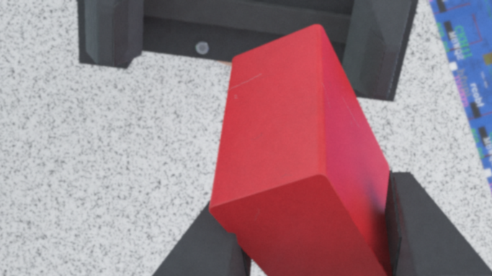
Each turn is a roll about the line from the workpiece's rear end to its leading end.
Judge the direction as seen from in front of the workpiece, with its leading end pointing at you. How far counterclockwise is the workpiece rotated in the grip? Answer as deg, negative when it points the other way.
-23

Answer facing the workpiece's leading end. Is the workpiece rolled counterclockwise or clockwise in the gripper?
Clockwise

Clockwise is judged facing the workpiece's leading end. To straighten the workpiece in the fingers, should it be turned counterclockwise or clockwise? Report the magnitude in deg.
Counterclockwise, 23 degrees

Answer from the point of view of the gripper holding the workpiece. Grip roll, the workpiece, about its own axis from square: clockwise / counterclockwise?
Counterclockwise
